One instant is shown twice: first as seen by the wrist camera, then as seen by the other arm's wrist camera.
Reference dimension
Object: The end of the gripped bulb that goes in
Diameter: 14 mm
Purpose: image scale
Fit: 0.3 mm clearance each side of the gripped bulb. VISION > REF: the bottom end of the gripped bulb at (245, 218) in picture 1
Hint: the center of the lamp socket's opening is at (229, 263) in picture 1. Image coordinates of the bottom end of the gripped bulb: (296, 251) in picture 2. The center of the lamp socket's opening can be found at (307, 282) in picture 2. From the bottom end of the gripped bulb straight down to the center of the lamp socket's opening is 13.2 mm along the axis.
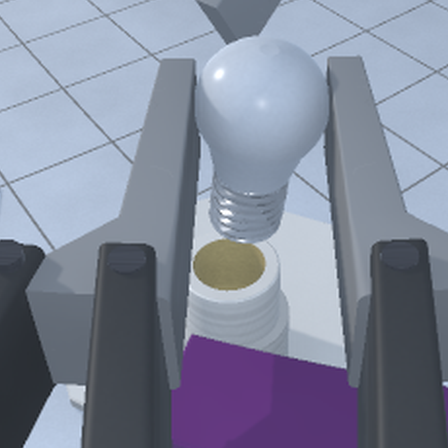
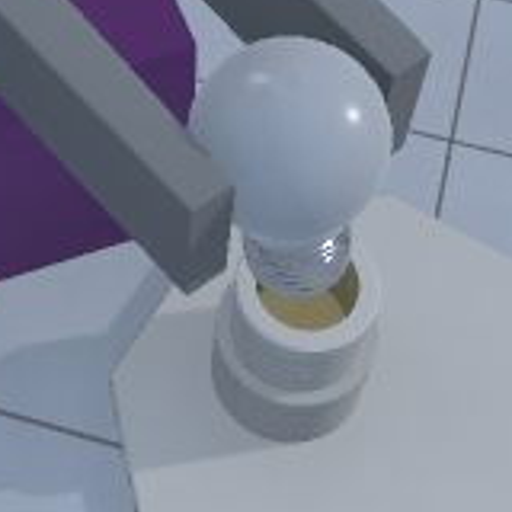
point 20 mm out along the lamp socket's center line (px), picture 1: (225, 191)
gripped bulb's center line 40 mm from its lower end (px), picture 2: (284, 83)
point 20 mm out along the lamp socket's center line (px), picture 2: (323, 212)
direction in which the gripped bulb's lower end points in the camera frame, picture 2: [0.12, 0.53, 0.84]
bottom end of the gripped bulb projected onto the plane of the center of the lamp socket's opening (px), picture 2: (287, 294)
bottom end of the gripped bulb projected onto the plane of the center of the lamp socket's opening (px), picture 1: (246, 264)
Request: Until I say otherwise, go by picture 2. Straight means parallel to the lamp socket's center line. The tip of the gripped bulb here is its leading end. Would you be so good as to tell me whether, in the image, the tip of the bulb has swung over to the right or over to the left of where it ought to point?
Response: It has swung 7° over to the right.
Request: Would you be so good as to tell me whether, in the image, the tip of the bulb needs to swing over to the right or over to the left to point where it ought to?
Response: It needs to swing 7° over to the left.
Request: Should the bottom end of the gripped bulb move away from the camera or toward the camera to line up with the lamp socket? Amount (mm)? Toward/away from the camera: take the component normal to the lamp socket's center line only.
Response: away, 3 mm
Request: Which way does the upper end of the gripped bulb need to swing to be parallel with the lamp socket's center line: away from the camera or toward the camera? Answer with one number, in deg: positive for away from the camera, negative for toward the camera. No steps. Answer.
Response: +3
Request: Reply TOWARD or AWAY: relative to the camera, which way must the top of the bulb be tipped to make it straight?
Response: AWAY
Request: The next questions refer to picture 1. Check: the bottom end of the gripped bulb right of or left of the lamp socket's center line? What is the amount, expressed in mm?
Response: right, 3 mm
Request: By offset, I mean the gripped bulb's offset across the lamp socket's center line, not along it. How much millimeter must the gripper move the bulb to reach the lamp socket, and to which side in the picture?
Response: 3 mm to the left
